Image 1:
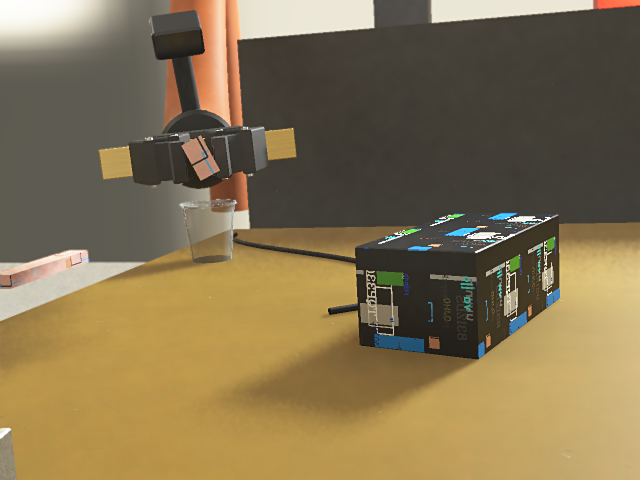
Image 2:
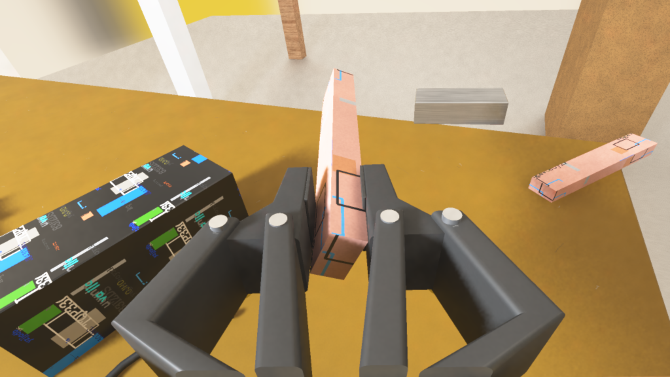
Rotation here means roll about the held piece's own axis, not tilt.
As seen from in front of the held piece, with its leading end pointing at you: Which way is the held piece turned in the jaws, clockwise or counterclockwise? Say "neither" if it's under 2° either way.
counterclockwise
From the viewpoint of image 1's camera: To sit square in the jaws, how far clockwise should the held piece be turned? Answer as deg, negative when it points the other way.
+22
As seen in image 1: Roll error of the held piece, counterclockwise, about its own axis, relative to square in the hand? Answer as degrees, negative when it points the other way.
+22
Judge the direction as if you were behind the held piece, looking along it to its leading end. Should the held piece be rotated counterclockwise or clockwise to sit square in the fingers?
counterclockwise
